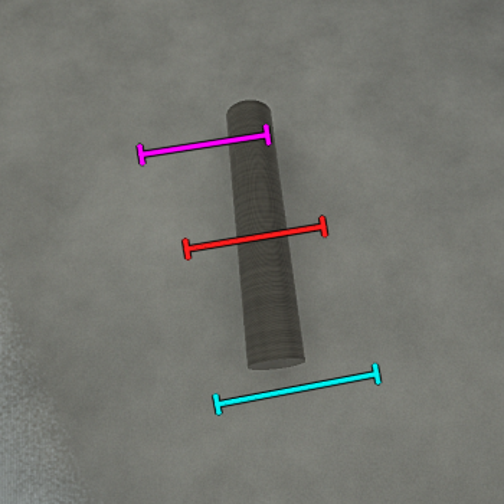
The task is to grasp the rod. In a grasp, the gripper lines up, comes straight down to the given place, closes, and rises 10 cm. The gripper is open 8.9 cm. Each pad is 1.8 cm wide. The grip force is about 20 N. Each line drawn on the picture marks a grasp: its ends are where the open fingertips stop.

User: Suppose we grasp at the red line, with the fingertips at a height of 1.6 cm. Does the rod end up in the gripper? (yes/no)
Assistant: yes
